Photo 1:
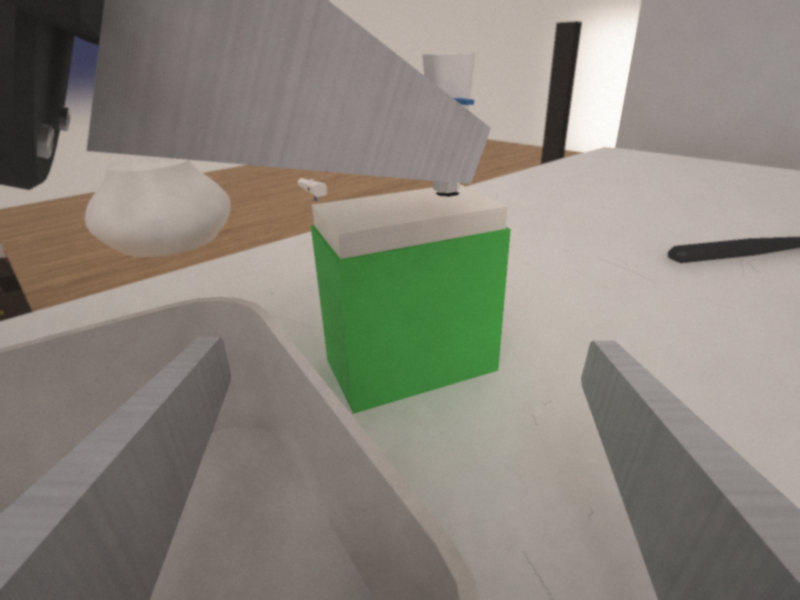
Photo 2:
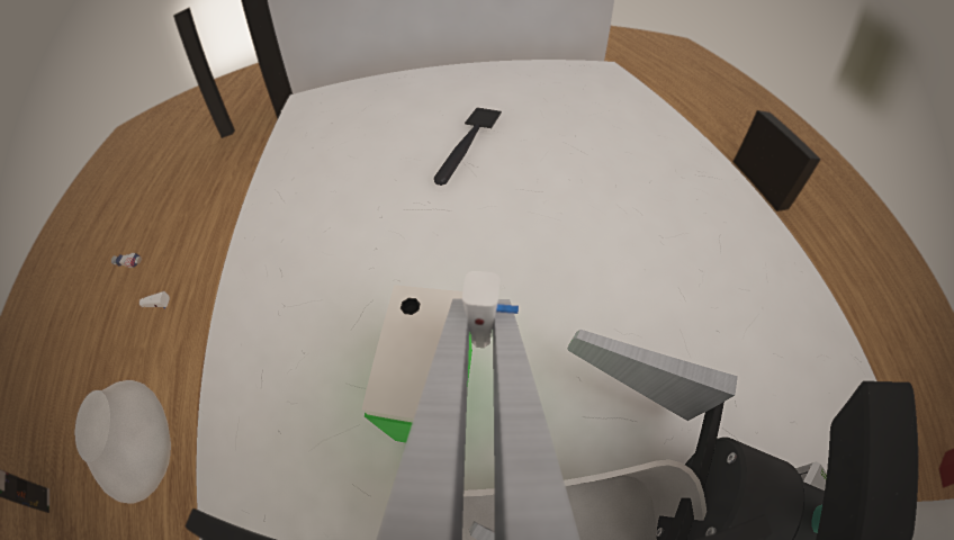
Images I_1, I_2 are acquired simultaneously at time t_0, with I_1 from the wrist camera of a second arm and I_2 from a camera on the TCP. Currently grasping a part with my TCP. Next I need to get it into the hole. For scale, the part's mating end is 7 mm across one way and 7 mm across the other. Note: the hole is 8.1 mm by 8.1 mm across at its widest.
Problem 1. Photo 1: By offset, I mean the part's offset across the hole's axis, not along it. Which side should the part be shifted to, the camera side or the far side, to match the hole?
The far side, 36.8 mm.

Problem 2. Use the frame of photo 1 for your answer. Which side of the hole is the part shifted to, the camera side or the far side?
The camera side, 36.8 mm.

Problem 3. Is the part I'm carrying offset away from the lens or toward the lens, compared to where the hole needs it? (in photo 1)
It's offset toward the lens.
